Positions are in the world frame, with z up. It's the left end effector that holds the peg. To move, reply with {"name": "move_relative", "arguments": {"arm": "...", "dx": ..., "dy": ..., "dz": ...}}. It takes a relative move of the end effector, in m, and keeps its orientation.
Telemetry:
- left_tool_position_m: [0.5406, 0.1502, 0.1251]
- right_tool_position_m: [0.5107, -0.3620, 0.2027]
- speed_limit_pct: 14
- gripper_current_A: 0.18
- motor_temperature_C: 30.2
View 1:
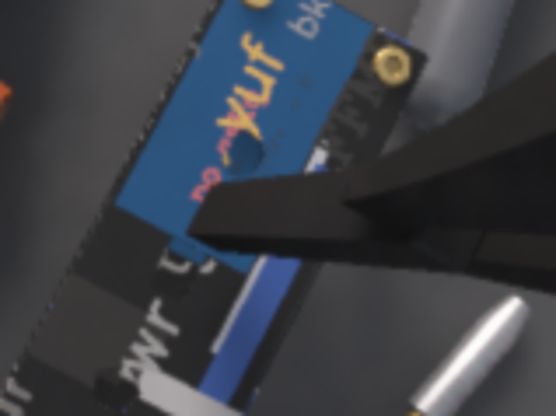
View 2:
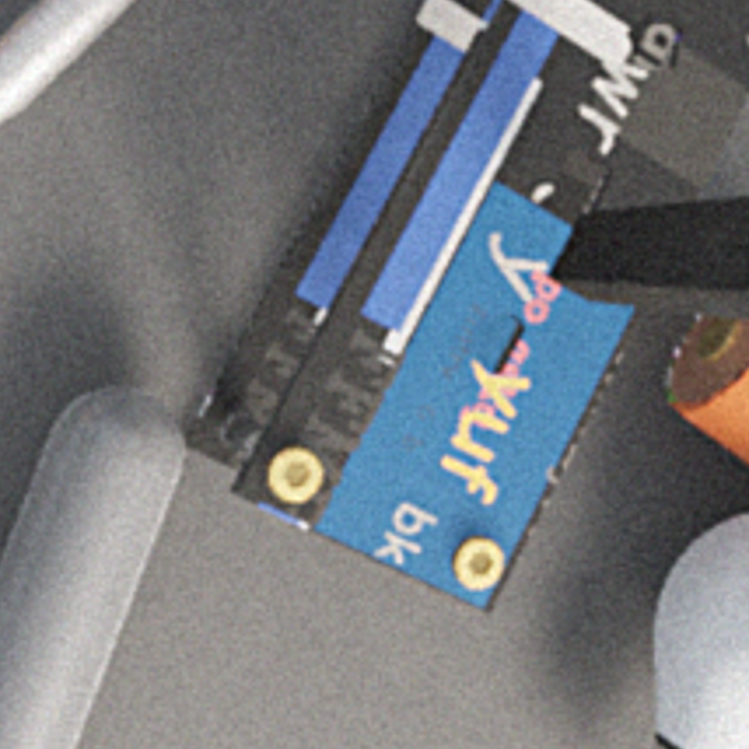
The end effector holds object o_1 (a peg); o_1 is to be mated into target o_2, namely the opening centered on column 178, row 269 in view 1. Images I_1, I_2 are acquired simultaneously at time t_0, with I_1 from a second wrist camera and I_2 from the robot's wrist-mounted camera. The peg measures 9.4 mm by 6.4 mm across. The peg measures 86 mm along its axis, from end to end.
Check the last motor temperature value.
30.2 C
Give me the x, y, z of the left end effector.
[0.5406, 0.1502, 0.1251]
